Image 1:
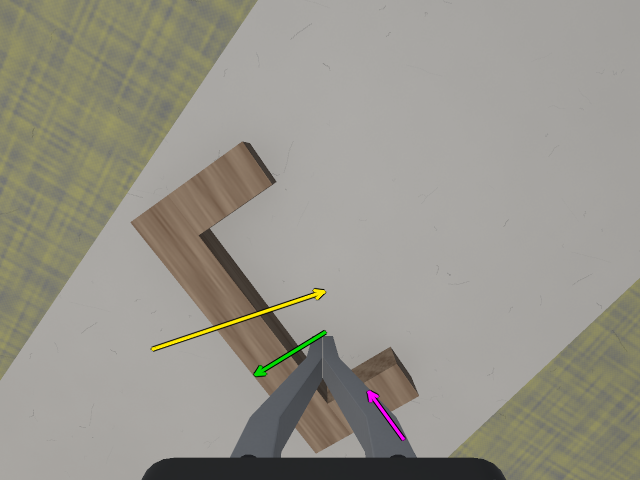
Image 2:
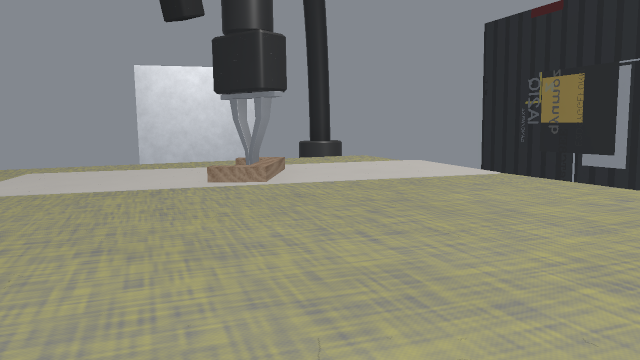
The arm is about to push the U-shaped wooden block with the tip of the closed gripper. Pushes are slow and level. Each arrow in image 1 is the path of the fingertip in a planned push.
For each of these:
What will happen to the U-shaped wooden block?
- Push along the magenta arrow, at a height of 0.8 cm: It slides along with almost no turn.
